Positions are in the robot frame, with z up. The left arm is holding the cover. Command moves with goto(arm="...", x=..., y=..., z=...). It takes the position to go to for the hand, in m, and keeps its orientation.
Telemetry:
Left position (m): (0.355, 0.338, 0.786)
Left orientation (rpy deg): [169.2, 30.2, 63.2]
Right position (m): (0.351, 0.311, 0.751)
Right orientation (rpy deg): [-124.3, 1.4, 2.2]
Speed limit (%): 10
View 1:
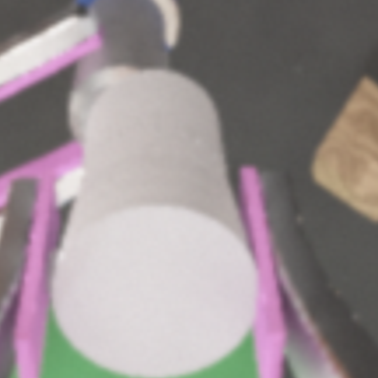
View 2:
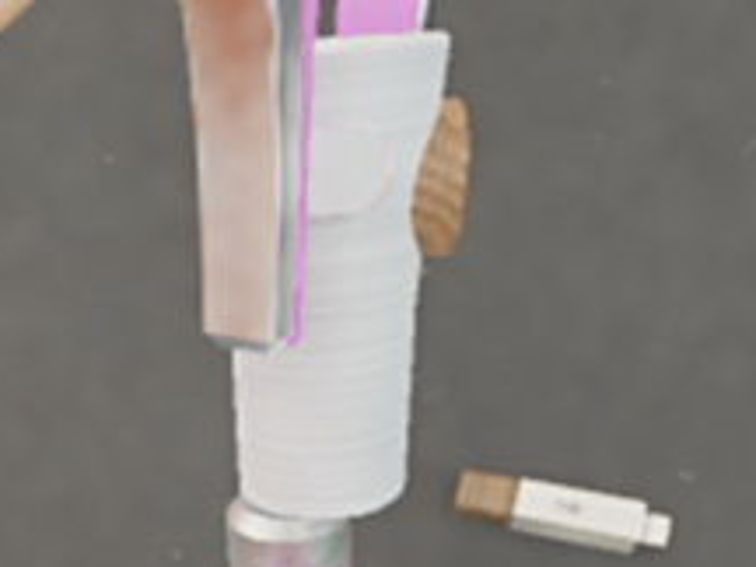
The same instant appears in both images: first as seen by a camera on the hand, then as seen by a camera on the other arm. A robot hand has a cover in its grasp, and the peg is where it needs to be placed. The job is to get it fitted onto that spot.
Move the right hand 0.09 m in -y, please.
goto(arm="right", x=0.351, y=0.221, z=0.751)
